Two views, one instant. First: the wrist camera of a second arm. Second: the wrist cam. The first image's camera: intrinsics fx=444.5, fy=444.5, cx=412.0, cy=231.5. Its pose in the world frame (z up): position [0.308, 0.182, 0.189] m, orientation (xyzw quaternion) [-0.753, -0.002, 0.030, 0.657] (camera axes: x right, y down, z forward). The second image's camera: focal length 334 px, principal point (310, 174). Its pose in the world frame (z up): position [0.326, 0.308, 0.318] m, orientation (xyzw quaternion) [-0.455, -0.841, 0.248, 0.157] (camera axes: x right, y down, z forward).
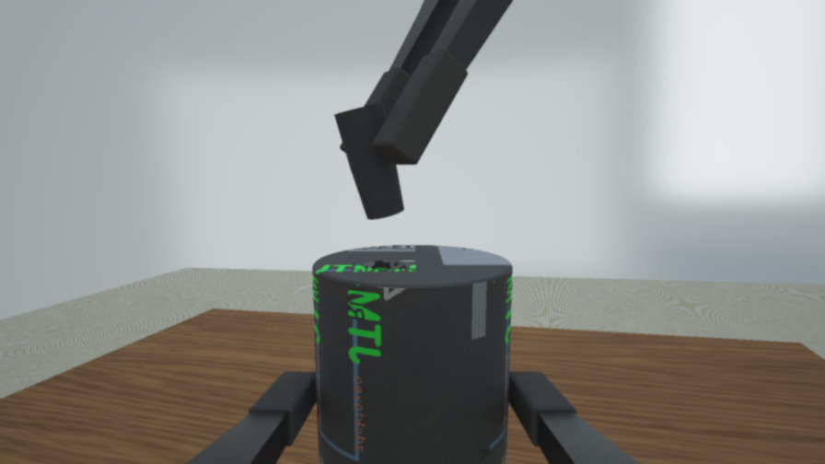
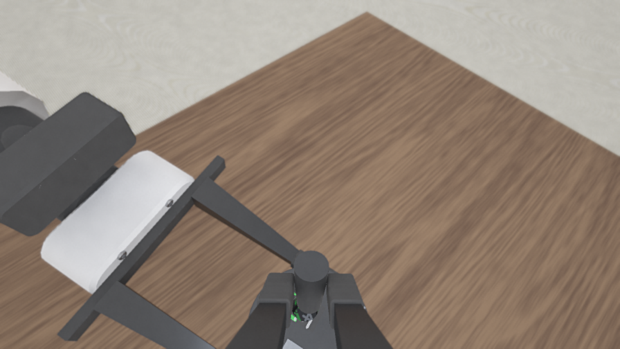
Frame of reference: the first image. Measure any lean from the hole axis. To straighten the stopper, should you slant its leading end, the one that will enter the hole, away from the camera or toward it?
toward
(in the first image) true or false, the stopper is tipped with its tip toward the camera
false
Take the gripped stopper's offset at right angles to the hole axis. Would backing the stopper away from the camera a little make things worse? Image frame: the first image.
Yes
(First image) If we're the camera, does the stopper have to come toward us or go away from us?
toward us
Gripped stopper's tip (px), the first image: (385, 213)
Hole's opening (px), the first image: (387, 264)
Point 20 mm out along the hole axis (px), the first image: (387, 186)
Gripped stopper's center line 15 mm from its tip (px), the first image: (370, 156)
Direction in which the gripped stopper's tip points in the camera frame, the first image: [0.23, 0.94, 0.25]
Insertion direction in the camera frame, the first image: [0.00, 0.99, 0.14]
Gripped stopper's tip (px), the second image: (309, 301)
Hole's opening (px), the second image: (305, 307)
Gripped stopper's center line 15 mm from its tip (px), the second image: (310, 282)
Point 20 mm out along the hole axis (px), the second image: (305, 296)
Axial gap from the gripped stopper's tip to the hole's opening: 13 mm
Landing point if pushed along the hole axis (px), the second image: (308, 307)
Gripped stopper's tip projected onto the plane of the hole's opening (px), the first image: (386, 263)
